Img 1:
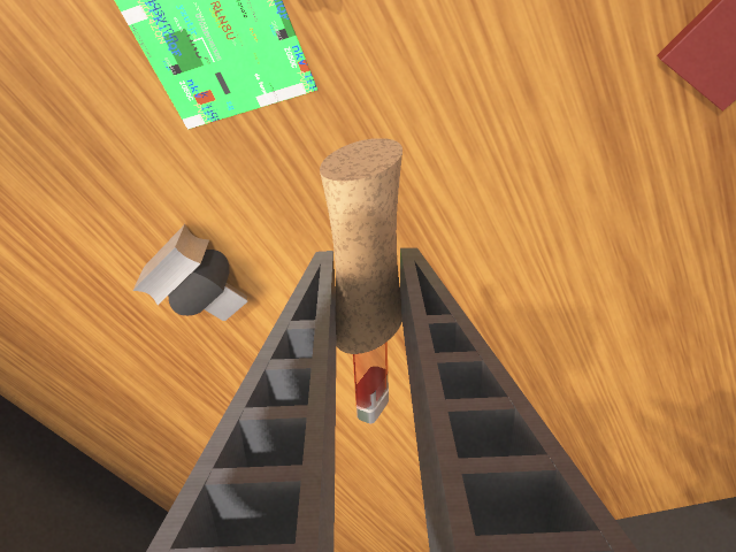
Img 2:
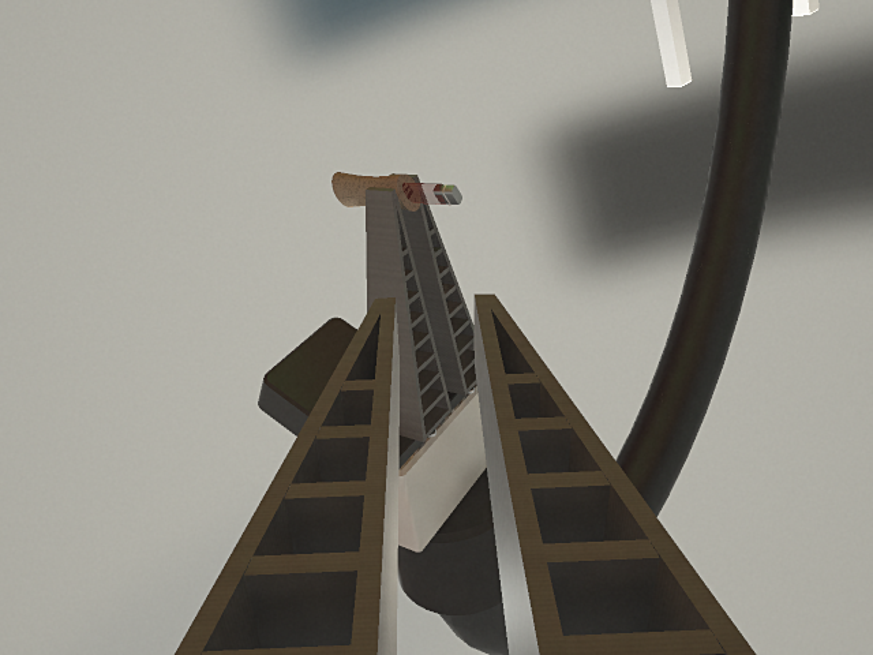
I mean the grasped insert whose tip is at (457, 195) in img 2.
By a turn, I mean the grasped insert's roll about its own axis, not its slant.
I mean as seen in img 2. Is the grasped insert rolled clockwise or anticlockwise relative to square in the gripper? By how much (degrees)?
30° anticlockwise
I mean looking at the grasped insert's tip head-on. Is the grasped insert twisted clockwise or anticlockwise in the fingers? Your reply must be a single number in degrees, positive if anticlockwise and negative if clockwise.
30
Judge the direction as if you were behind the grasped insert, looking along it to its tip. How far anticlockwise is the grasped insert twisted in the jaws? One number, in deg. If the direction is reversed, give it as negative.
-30
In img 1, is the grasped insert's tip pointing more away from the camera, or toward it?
Away
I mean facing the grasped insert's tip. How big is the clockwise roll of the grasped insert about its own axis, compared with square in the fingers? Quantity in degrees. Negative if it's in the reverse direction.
-30
